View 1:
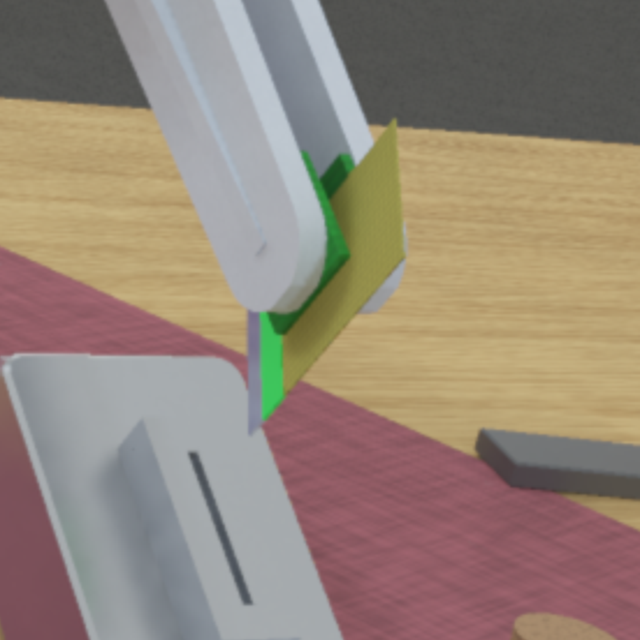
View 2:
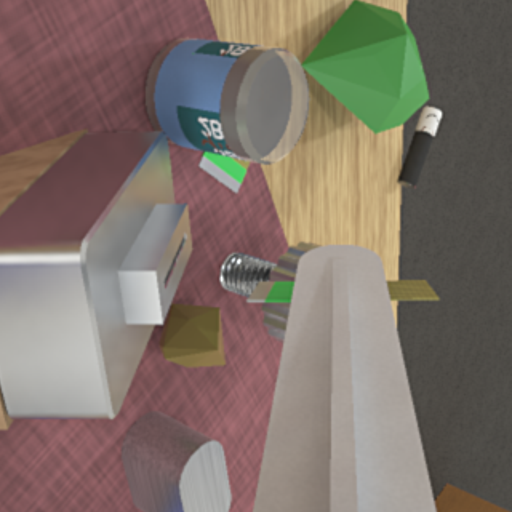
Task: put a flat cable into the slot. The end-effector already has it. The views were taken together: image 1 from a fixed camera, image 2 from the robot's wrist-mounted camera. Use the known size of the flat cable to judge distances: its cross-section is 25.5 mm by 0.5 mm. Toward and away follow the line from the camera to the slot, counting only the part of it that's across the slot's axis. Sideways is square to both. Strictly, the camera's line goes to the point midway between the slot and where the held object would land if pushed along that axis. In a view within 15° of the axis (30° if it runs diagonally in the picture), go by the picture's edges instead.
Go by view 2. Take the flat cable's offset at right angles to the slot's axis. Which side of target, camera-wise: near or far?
Near.
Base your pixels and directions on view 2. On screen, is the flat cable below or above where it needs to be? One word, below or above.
below
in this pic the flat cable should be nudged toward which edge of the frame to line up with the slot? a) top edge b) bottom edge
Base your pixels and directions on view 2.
a
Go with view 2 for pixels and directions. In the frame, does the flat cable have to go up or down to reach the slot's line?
It has to go up in the frame.
